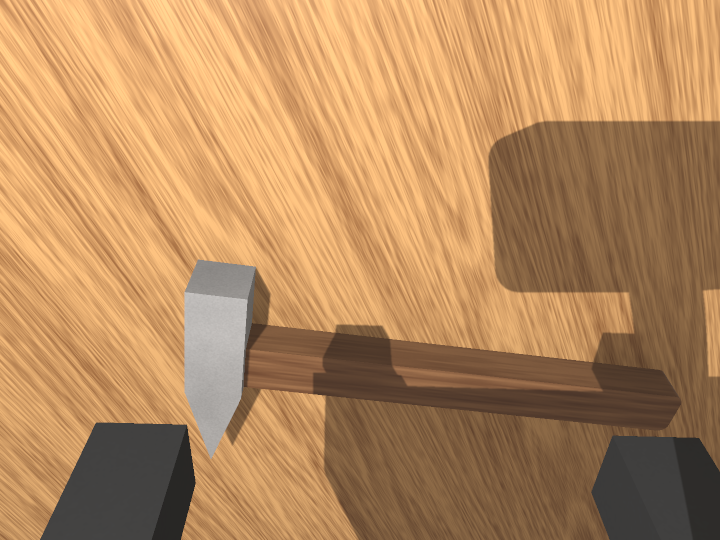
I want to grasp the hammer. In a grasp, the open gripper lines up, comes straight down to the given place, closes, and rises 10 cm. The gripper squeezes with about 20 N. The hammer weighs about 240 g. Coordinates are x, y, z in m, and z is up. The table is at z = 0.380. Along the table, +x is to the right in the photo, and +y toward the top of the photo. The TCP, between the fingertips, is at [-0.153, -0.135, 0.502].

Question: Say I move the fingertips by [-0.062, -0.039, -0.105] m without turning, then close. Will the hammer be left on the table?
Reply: No.

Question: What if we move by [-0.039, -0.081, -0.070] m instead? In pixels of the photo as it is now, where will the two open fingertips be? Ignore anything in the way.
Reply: [156, 456] and [357, 460]

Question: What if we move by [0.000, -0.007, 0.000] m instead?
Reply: [198, 482] and [592, 491]
